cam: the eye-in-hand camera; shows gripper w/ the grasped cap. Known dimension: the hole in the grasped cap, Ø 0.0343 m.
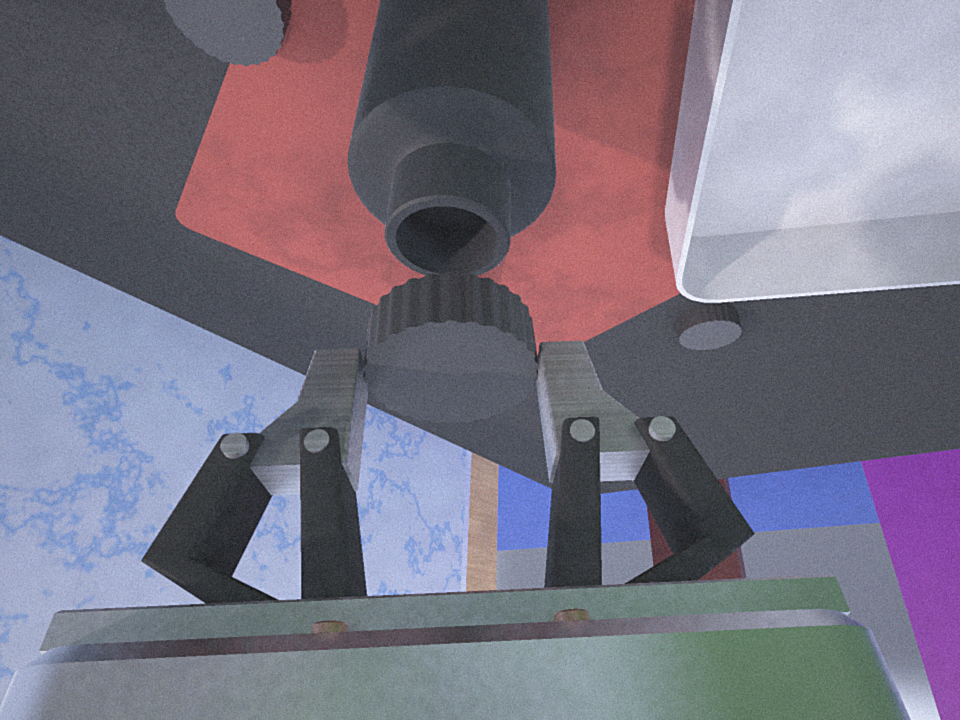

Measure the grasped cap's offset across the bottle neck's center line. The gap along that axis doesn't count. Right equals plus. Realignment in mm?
-3 mm
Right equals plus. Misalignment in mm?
3 mm
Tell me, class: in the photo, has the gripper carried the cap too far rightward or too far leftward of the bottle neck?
It has carried it too far rightward.
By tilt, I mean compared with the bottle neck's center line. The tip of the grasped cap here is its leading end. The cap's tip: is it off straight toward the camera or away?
Away, by 10°.
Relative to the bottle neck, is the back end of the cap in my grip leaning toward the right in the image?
Yes
